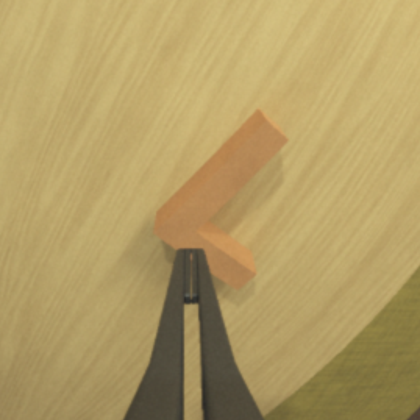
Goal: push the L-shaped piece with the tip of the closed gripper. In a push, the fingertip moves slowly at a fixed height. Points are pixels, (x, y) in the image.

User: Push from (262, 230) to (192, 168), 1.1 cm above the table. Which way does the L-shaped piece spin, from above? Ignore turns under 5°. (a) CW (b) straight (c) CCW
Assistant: c
